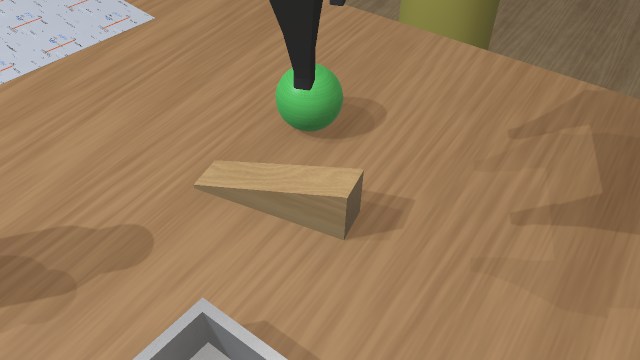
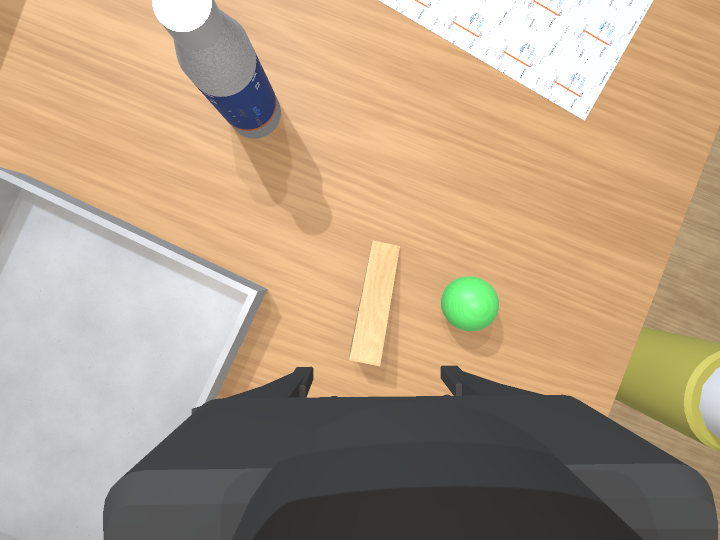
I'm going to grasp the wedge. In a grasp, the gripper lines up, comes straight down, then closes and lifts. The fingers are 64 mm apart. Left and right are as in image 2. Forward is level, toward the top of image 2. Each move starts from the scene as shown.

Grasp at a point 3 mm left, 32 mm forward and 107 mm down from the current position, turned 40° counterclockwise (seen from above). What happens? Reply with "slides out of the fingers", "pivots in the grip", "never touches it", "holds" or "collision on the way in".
collision on the way in

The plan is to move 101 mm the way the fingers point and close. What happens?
It's held firmly, and lifts cleanly.

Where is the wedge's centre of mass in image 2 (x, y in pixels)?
(372, 314)

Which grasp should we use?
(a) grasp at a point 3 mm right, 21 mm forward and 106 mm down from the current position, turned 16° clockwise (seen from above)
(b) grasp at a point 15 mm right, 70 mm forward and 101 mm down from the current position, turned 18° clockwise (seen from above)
(a)

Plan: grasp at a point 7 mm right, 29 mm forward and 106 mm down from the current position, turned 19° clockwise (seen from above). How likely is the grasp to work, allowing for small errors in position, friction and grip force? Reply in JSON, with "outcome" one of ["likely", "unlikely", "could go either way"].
{"outcome": "likely"}

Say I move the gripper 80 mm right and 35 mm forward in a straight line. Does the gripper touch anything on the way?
No
